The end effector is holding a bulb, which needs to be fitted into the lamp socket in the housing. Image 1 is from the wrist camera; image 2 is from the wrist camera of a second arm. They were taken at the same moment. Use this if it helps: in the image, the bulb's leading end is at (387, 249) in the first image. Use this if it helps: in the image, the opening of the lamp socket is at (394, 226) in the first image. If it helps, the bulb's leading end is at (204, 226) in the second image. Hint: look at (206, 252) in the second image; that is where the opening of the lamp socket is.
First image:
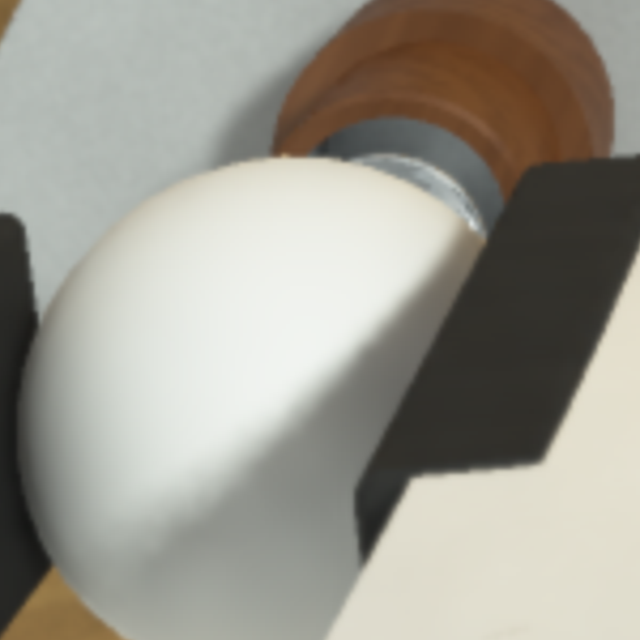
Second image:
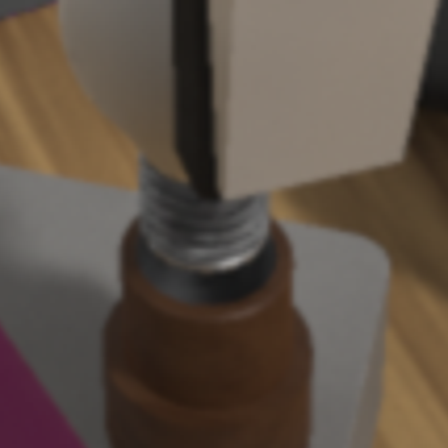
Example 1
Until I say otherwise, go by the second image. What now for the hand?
It's lined up and straight, so slide it straight in.
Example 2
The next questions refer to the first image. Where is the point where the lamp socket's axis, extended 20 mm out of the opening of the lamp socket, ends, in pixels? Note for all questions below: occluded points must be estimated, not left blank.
(323, 338)
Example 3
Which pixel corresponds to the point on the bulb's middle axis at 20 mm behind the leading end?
(315, 367)
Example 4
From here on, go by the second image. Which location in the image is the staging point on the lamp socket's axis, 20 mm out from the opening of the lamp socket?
(205, 98)
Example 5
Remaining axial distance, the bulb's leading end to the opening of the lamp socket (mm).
3.9 mm
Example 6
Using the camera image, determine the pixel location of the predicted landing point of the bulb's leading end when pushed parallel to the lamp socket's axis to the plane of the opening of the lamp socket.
(204, 255)
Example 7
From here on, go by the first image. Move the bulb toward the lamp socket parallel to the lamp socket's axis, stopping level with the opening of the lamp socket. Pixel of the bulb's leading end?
(400, 230)
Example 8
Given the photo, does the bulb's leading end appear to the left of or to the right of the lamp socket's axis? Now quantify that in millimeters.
0.3 mm right
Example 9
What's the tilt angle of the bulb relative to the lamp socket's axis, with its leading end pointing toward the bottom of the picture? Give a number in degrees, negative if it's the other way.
0
